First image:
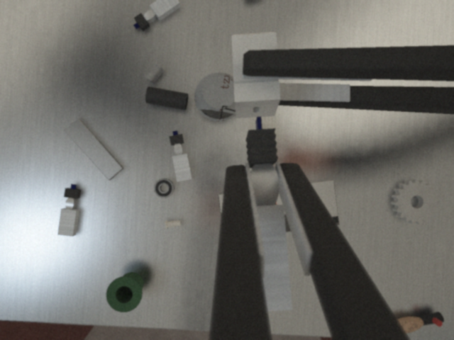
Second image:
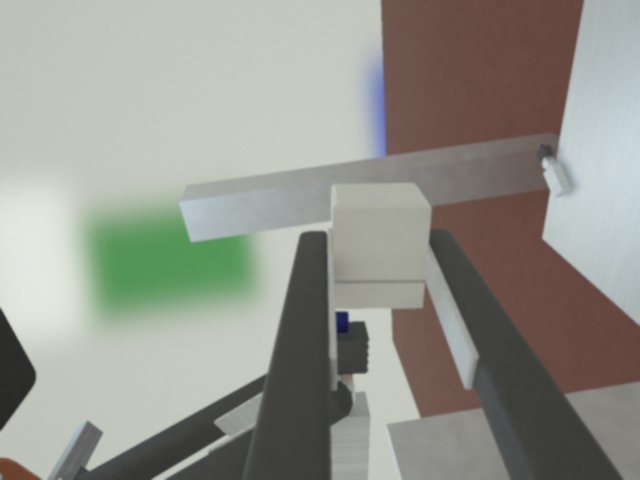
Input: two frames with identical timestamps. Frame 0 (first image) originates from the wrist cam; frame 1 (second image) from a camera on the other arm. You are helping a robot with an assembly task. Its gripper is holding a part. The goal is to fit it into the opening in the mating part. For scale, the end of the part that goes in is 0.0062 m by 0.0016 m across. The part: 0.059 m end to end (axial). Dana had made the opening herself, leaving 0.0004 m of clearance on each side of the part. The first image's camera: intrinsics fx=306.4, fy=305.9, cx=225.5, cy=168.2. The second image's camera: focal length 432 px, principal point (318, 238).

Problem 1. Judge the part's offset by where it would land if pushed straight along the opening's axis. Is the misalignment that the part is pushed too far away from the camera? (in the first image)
No
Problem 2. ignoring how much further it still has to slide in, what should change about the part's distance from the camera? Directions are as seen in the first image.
make it farther
